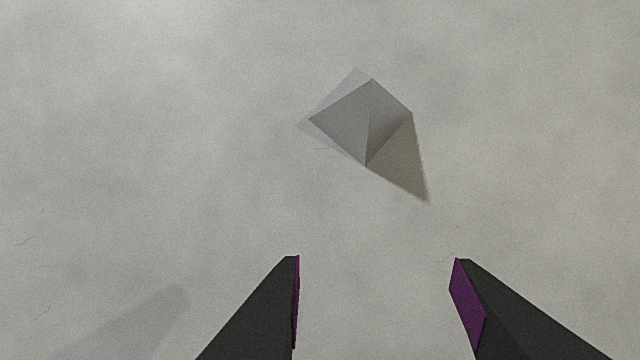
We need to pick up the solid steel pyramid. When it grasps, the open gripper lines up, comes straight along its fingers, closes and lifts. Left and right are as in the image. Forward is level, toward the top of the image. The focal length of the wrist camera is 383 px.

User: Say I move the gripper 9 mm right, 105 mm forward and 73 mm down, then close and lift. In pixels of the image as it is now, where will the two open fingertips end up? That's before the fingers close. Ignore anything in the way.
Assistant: [320, 96] and [418, 98]

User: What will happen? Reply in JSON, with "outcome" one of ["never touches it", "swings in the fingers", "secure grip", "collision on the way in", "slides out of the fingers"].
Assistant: {"outcome": "slides out of the fingers"}
